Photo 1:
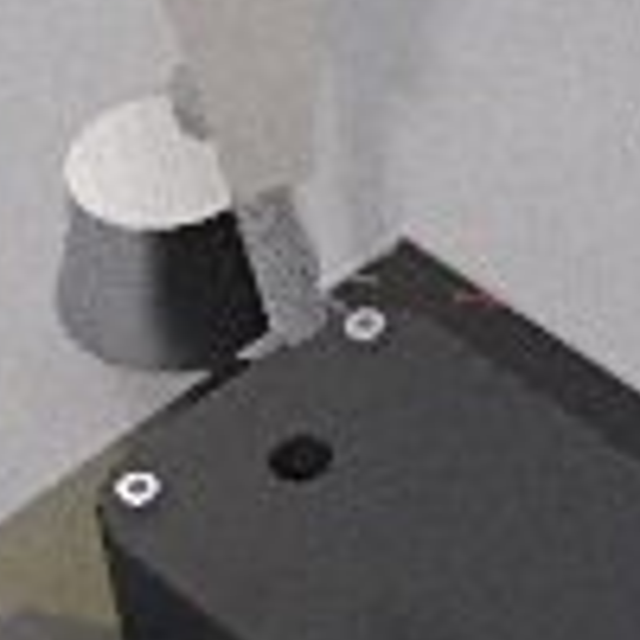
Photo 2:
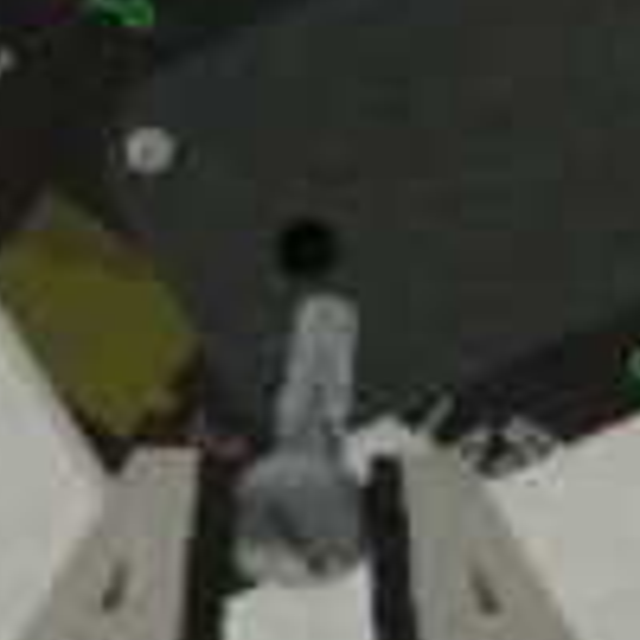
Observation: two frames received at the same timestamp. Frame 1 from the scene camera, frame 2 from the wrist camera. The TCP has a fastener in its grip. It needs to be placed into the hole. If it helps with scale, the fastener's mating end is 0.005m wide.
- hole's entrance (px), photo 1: [301, 458]
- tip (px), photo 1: [299, 323]
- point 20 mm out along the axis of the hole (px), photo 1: [277, 299]
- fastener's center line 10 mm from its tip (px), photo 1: [272, 238]
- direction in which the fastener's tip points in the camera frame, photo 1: [0.19, 0.78, 0.60]
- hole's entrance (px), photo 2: [306, 249]
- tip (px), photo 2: [326, 321]
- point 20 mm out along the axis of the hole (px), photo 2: [302, 345]
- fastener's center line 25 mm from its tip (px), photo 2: [301, 508]
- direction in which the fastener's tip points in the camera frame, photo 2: [0.10, -0.42, 0.90]
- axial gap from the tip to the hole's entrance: 18 mm
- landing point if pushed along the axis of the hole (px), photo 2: [327, 235]
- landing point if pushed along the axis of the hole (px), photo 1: [320, 468]
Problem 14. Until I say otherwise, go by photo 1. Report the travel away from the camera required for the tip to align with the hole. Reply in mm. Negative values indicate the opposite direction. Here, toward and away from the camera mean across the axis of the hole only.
2
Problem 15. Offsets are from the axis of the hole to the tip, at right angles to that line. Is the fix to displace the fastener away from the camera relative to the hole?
Yes
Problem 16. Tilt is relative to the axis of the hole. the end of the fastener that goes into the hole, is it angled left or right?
right
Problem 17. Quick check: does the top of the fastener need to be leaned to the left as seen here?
No.
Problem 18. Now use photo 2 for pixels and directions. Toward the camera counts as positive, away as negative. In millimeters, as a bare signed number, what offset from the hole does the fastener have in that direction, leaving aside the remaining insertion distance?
1
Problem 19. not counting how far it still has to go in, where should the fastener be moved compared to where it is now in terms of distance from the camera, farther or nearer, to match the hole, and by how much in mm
farther, 1 mm
